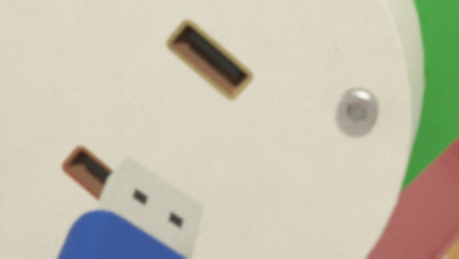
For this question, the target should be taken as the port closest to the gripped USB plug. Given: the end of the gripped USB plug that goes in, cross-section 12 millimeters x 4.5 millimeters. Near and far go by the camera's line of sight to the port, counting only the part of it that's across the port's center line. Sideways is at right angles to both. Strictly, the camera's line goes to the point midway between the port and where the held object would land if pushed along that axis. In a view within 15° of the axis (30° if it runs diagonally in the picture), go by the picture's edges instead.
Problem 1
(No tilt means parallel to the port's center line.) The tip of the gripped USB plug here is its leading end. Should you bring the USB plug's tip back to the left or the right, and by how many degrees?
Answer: The right, 11°

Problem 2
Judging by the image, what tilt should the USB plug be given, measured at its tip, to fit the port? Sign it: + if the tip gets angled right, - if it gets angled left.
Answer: 11°

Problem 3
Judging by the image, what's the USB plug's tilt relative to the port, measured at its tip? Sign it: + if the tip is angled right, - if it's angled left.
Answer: -11°

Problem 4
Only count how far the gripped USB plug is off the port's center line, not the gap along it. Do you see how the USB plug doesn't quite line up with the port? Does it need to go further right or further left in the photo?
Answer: It needs to go further left.

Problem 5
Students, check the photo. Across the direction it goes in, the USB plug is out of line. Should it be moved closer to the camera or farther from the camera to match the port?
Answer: Closer

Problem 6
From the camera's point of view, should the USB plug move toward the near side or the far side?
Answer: Toward the near side.

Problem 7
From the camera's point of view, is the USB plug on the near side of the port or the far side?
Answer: The far side.
